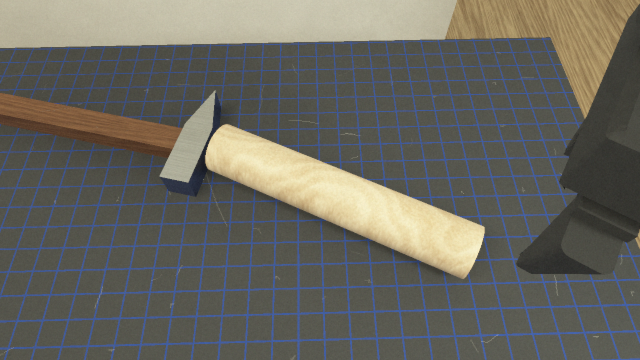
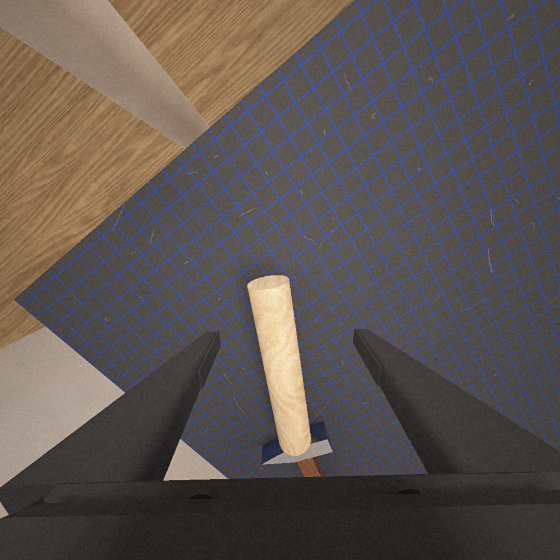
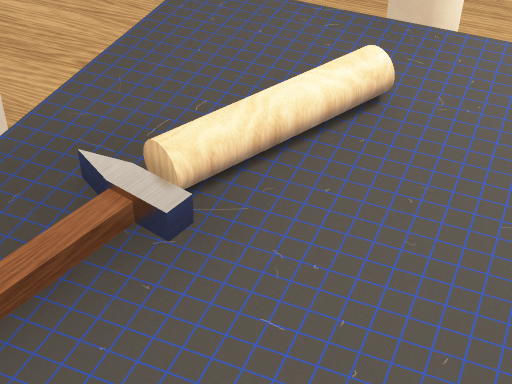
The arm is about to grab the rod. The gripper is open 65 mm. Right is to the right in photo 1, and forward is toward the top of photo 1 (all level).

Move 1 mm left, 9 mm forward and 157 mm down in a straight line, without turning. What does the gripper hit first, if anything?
The table
